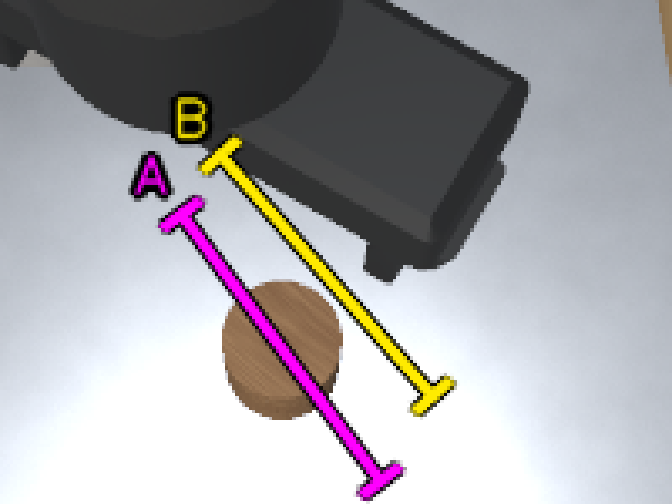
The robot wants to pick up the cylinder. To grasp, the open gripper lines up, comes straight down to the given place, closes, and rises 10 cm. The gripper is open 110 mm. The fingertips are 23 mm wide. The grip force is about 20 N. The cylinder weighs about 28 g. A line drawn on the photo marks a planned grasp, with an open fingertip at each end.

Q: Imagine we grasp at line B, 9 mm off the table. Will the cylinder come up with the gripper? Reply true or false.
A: false
